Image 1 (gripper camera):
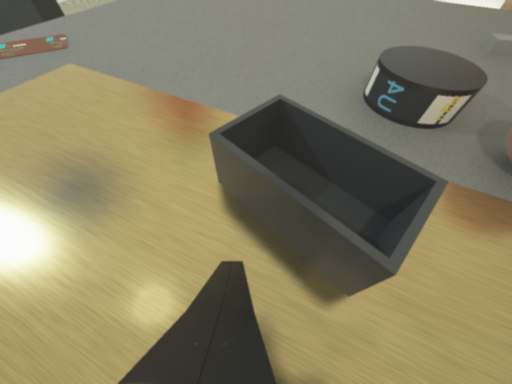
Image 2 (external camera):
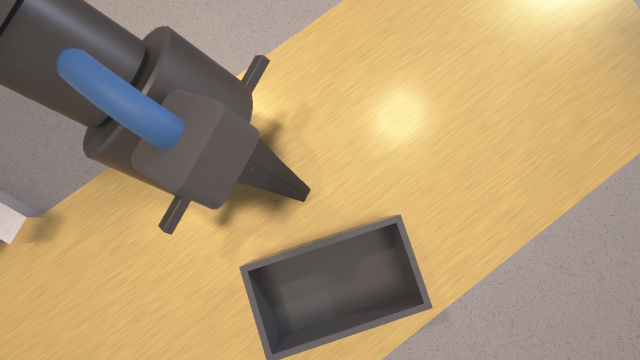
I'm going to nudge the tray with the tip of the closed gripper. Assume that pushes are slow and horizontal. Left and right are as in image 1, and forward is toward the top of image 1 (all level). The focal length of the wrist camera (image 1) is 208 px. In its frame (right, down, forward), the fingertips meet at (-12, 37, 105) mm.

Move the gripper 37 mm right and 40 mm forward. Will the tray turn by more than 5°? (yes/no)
no

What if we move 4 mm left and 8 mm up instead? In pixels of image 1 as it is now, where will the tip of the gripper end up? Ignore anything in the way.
(223, 259)
